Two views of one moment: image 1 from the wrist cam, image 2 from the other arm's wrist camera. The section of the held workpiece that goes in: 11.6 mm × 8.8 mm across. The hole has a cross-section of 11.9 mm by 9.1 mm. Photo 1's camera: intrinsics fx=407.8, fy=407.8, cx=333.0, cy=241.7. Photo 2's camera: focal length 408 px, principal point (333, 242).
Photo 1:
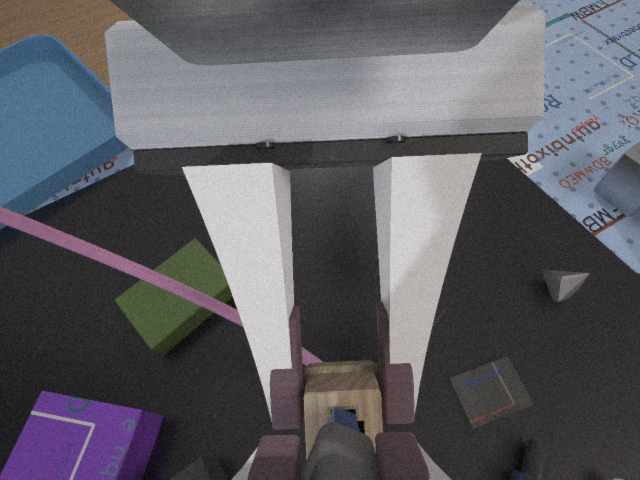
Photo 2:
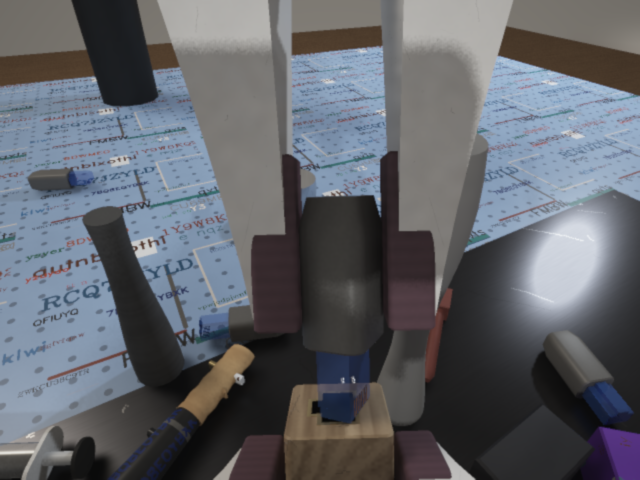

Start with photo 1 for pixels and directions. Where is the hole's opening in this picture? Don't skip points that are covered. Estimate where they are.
(344, 431)
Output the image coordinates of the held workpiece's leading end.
(337, 429)
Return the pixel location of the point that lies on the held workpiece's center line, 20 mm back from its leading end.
(338, 471)
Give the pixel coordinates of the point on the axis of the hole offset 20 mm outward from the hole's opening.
(346, 473)
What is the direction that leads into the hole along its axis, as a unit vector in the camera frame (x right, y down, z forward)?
[0.00, -0.01, 1.00]
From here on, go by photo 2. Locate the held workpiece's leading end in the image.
(346, 407)
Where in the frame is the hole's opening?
(337, 406)
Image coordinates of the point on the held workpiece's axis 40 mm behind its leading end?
(341, 221)
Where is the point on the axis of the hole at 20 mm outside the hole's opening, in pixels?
(335, 317)
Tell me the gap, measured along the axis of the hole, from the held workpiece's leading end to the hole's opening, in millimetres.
0 mm
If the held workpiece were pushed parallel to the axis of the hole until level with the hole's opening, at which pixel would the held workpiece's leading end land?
(346, 407)
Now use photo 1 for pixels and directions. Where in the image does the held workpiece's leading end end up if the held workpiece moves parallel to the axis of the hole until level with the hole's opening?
(337, 429)
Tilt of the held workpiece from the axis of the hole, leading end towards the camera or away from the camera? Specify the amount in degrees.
0°
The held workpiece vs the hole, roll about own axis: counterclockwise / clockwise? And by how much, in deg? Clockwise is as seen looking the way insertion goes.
Clockwise, 25°
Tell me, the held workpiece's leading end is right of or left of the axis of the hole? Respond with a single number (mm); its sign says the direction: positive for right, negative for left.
-2
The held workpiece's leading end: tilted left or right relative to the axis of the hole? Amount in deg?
0°
